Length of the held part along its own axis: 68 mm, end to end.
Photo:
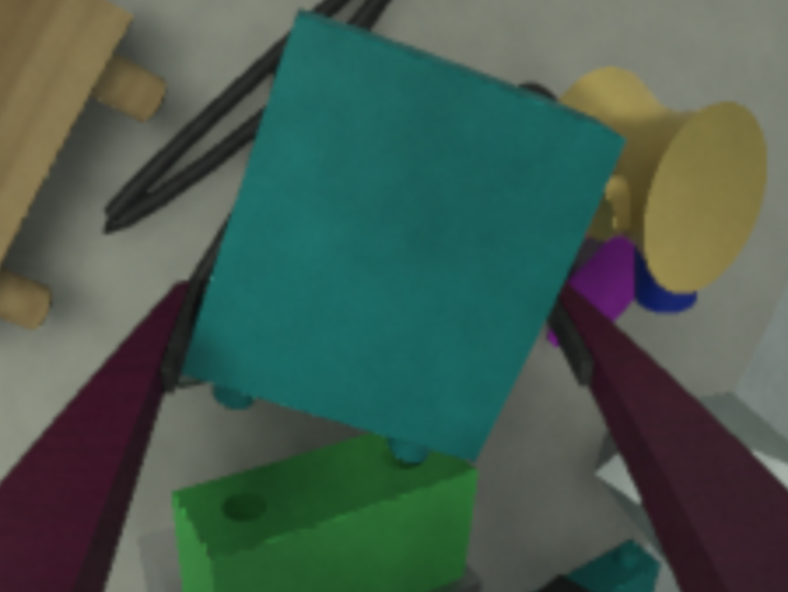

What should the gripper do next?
Swing the held part's back end 19° left and 3° toward the camera, pivoting on its tip. Twist it 28° counterclockwise, as seen from its back end. Move the held part 1.3 mm right and 1.9 mm toward the camera. Then guide it straight in.
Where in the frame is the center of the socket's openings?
[327, 481]
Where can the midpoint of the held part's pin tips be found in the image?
[320, 426]
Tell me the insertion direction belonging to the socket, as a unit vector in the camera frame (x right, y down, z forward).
[0.04, 0.89, 0.46]
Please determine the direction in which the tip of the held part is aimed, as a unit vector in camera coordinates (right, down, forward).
[-0.30, 0.86, 0.41]
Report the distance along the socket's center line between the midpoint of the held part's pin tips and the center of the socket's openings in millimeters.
11.1 mm
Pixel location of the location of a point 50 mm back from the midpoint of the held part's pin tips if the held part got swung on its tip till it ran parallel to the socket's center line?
[318, 157]
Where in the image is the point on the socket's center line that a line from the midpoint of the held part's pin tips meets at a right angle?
[327, 432]
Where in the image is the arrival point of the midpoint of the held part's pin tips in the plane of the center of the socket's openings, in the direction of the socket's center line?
[320, 474]
